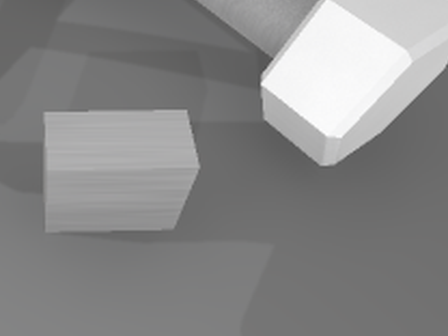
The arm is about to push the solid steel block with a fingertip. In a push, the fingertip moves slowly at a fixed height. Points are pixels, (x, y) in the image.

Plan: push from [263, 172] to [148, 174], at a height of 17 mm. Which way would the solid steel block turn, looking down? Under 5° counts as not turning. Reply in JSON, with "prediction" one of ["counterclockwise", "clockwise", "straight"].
{"prediction": "straight"}
